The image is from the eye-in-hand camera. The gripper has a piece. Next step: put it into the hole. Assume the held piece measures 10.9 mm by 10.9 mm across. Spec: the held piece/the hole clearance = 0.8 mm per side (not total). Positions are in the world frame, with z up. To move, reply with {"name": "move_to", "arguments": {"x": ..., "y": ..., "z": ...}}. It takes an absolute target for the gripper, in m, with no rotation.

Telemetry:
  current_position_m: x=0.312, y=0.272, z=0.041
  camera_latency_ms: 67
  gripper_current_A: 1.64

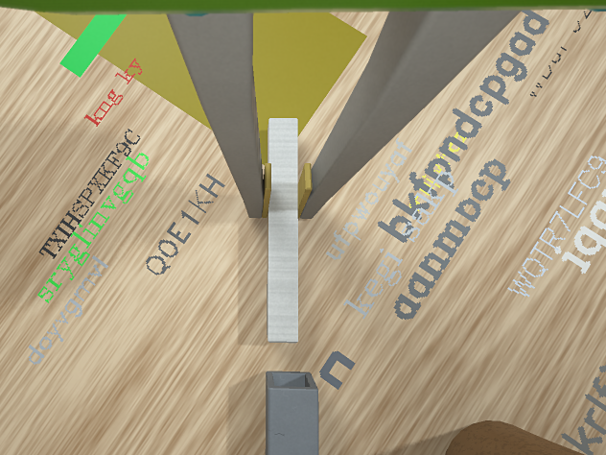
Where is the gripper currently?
x=0.312, y=0.272, z=0.041
